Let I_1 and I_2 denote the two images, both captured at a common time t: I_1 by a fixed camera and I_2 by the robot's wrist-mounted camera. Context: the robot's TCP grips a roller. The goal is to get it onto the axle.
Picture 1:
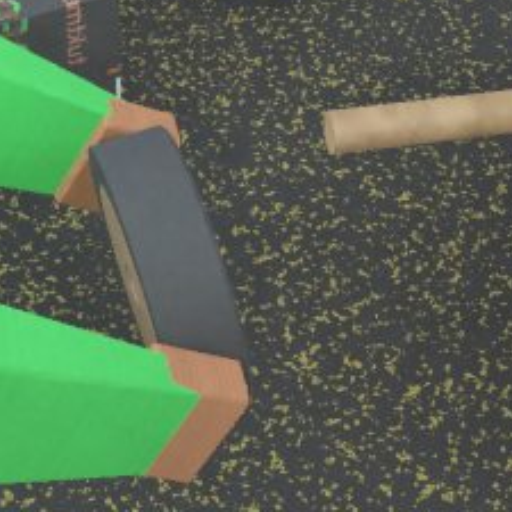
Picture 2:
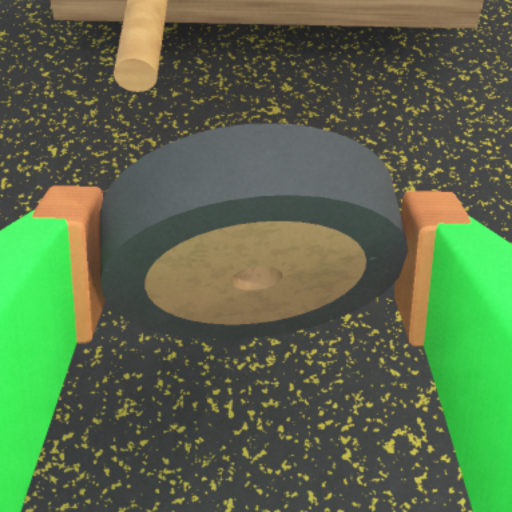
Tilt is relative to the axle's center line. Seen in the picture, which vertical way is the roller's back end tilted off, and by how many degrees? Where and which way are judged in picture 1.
Down, 11°
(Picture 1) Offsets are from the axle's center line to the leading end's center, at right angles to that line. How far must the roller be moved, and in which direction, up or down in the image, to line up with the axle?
19.4 mm up
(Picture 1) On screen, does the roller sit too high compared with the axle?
No
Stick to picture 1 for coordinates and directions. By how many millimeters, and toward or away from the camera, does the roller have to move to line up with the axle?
10.4 mm away from the camera.
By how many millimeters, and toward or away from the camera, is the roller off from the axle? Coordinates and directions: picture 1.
10.4 mm toward the camera.
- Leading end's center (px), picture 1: (205, 261)
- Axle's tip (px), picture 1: (329, 132)
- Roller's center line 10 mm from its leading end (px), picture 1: (149, 280)
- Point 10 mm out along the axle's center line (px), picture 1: (275, 139)
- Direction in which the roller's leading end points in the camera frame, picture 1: [0.94, -0.29, 0.18]
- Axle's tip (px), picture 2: (135, 75)
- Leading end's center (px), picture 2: (248, 209)
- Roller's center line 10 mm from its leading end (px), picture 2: (254, 262)
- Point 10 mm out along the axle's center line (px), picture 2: (129, 112)
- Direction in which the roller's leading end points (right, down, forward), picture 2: [-0.12, -0.84, 0.53]
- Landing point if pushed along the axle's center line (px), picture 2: (250, 103)
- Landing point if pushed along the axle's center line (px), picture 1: (357, 241)
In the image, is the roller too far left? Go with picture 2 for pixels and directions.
No
